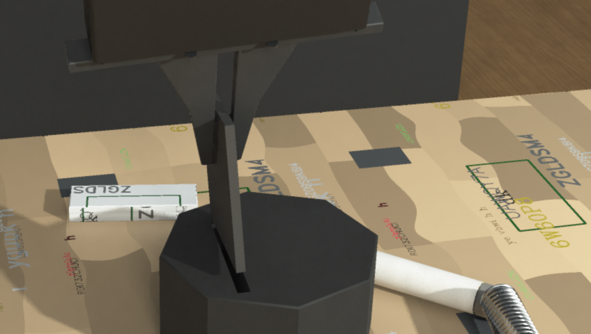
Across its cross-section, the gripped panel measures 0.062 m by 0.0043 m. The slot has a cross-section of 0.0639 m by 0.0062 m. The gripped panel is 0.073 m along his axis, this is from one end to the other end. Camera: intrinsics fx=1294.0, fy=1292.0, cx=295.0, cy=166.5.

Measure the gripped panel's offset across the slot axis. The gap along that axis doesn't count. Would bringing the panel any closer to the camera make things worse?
No
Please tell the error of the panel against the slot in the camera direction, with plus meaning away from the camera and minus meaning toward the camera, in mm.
+5.5 mm
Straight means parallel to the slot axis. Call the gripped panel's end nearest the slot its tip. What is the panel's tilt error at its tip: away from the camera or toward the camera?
The tip is off by 4° toward the camera.
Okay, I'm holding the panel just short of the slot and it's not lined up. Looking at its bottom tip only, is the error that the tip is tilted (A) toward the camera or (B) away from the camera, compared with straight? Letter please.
A
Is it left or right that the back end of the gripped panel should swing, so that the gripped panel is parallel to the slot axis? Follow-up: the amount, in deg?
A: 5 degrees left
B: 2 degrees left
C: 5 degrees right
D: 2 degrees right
C
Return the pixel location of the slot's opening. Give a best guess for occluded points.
(229, 255)
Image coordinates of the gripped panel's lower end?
(227, 242)
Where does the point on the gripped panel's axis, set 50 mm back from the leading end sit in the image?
(219, 147)
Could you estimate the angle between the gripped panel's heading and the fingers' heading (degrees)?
30 degrees
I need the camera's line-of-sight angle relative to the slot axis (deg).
58 degrees
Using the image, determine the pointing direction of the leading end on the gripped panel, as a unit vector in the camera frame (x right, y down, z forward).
[0.05, 0.91, 0.41]
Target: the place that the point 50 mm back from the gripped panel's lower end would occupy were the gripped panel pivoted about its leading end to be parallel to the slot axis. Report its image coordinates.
(229, 150)
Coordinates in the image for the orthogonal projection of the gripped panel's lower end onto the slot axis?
(230, 248)
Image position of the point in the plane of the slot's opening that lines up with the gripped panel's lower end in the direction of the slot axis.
(227, 249)
